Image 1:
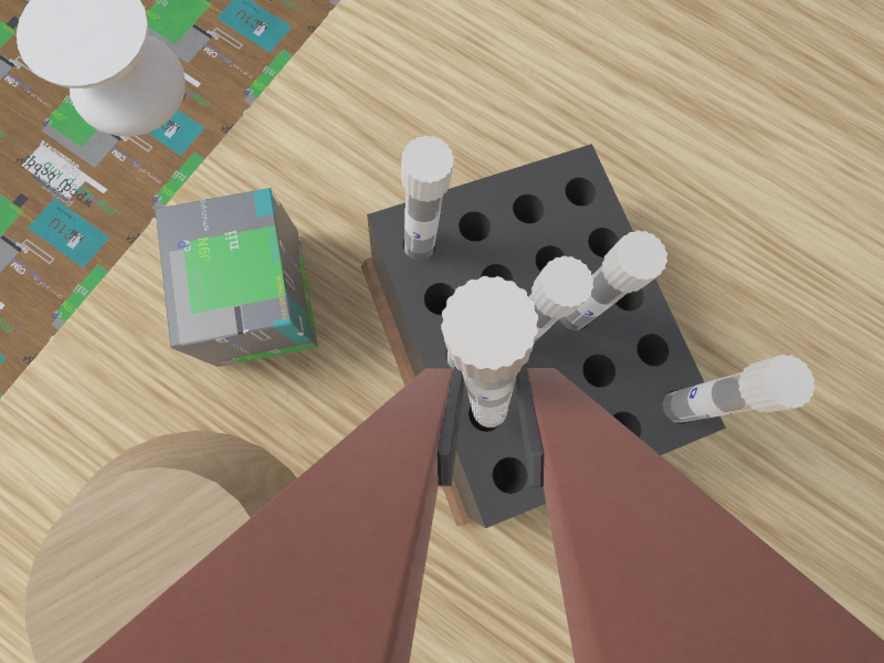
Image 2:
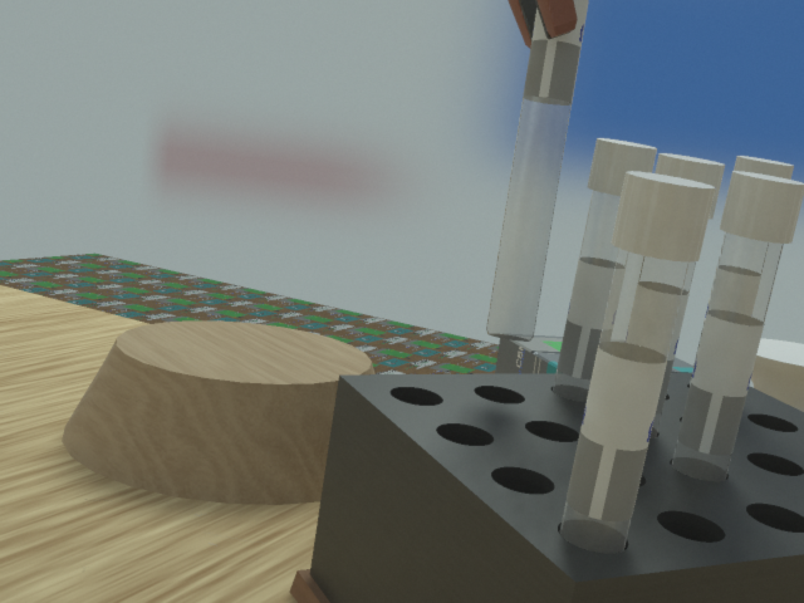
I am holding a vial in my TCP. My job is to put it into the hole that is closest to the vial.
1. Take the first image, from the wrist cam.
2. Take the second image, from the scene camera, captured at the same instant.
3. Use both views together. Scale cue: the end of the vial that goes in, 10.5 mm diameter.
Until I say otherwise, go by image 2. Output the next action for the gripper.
Tilt the vial's back end 9° to the near side, pivoting on its tip. Shift the vial 0.6 mm to the near side. Then guide it straight in.
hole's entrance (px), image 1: x=485, y=414
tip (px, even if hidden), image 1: x=490, y=410
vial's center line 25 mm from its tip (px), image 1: x=490, y=399
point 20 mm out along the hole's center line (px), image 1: x=495, y=407
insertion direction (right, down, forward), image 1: [-0.09, 0.23, 0.97]
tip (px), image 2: x=509, y=337
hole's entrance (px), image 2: x=499, y=394
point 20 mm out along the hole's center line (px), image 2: x=515, y=308
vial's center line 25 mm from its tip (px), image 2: x=527, y=224
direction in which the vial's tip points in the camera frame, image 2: [-0.15, 0.99, 0.08]
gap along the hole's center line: 13.1 mm
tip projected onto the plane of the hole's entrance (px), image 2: x=498, y=393
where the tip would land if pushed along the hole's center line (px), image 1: x=483, y=414
